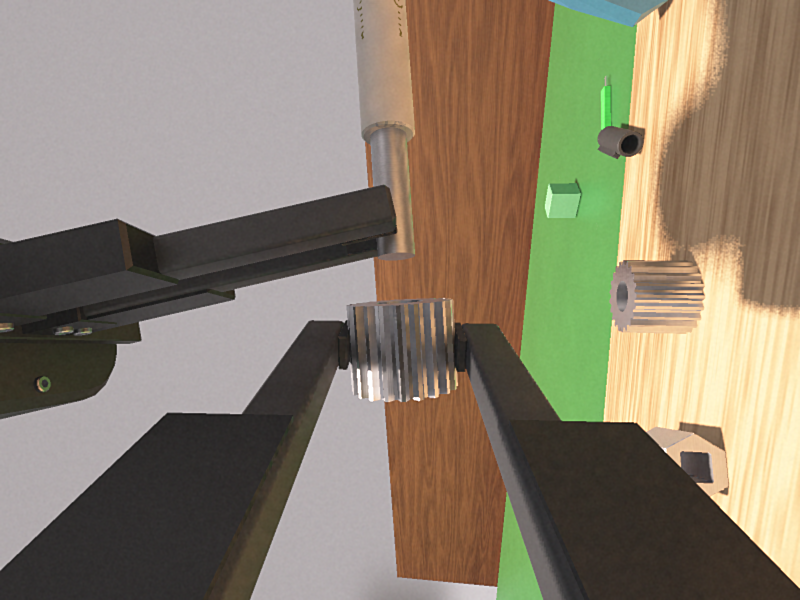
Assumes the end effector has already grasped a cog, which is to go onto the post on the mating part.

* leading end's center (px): (399, 301)
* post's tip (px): (396, 256)
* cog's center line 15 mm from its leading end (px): (403, 355)
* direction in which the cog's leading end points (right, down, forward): [-0.06, -1.00, -0.05]
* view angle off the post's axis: 78.4°
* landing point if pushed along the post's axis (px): (396, 257)
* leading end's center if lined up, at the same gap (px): (399, 301)
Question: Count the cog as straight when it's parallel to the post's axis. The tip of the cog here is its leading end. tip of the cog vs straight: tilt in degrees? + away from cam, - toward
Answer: -8.8°
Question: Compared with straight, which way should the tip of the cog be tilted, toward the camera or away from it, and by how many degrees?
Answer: Away from the camera, 8.8°
